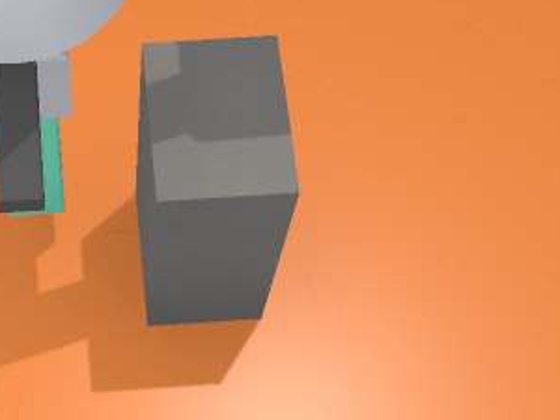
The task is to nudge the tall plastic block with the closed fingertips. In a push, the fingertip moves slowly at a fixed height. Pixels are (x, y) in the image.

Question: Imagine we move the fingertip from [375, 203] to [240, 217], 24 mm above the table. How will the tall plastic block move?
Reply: It slides along with almost no turn.
